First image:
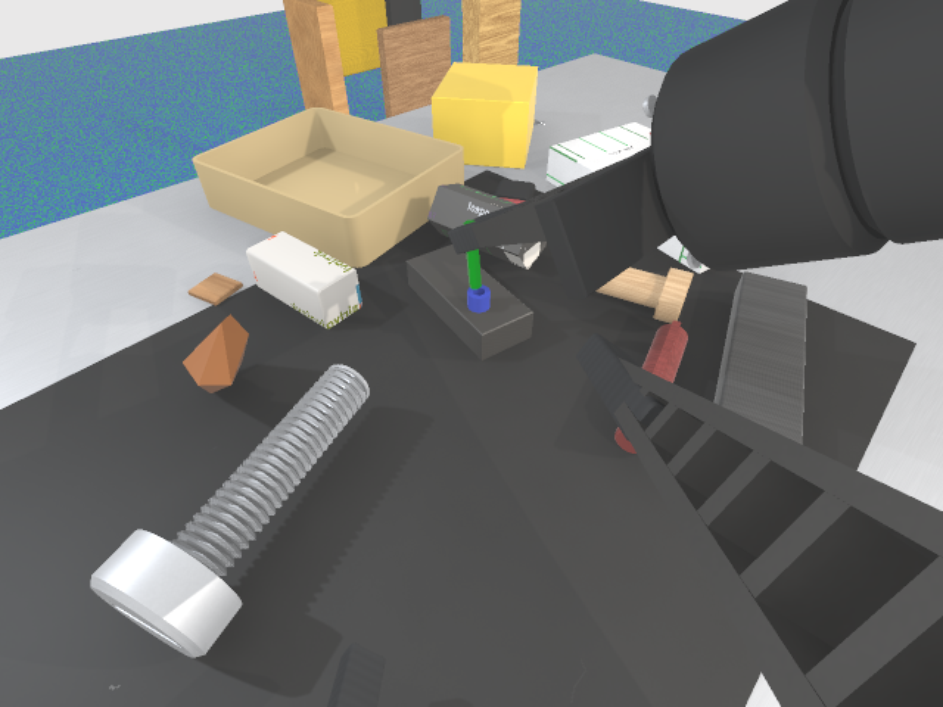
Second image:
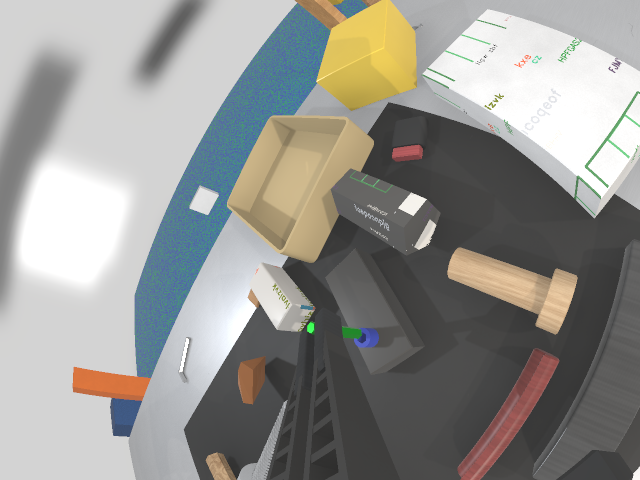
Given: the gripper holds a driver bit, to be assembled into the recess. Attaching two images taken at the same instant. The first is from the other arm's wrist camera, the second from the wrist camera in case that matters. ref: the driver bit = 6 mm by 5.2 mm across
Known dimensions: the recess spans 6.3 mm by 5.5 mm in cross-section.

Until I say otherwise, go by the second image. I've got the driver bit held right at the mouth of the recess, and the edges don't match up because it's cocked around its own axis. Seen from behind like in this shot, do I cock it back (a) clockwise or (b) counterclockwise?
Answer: a

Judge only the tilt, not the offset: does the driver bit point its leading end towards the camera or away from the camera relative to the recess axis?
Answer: Towards

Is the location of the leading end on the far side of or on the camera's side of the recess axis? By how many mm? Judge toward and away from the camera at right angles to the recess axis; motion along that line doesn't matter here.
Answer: Far side, 1.6 mm

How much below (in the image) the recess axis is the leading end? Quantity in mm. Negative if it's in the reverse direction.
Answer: -2.2
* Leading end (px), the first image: (475, 286)
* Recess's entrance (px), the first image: (478, 291)
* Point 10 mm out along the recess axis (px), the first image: (479, 273)
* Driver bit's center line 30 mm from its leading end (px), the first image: (470, 228)
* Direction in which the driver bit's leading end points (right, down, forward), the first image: [0.08, 0.75, 0.66]
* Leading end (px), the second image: (358, 333)
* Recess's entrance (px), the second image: (361, 337)
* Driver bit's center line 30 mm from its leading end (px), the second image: (315, 328)
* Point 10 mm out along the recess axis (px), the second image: (350, 337)
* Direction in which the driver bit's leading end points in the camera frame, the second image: [0.74, 0.30, 0.60]
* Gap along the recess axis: 1.2 mm
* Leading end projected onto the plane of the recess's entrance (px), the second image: (359, 333)
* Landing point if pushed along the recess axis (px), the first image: (475, 288)
